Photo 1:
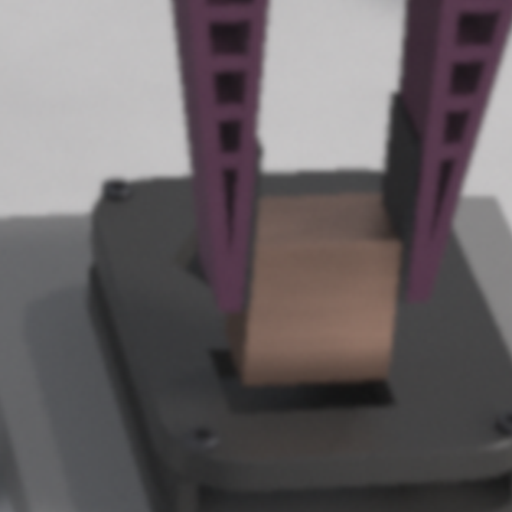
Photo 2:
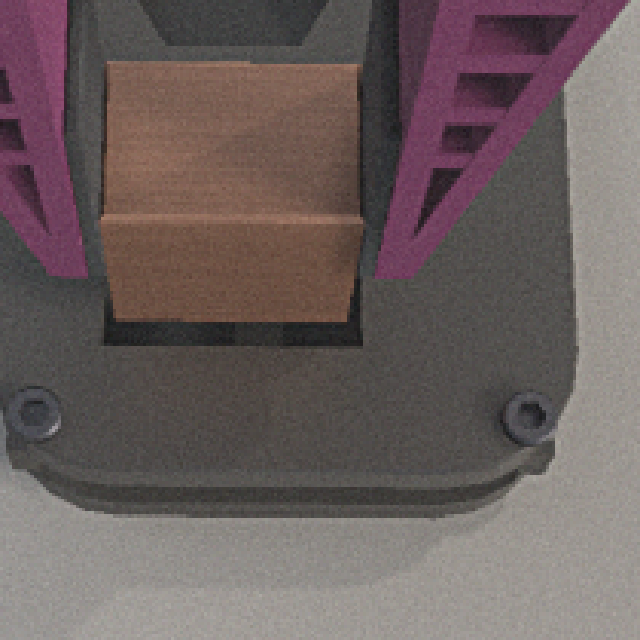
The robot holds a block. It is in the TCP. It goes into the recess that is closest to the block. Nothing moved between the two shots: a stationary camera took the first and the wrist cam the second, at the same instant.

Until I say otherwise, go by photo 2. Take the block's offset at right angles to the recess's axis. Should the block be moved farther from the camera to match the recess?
Yes
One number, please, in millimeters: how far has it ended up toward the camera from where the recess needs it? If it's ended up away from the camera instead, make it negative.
+1 mm
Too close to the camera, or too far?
Too close.
